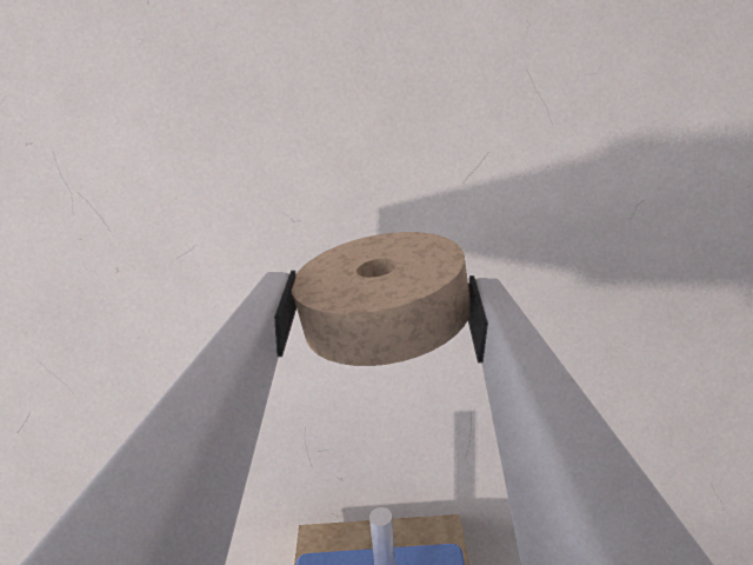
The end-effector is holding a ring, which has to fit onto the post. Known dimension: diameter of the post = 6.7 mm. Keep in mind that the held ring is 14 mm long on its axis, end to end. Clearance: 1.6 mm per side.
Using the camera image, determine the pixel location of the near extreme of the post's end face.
[381, 525]
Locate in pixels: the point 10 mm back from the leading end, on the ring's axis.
[379, 281]
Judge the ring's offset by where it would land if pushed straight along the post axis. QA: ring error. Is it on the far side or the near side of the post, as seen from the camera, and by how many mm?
Far side, 4 mm
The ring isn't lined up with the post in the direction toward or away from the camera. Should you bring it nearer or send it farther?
Nearer
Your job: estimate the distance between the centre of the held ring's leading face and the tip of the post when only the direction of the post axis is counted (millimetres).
66 mm
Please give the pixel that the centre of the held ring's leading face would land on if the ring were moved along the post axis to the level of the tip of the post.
[400, 504]
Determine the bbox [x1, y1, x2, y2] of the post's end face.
[369, 507, 391, 525]
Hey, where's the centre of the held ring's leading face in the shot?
[386, 316]
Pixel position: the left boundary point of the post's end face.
[369, 517]
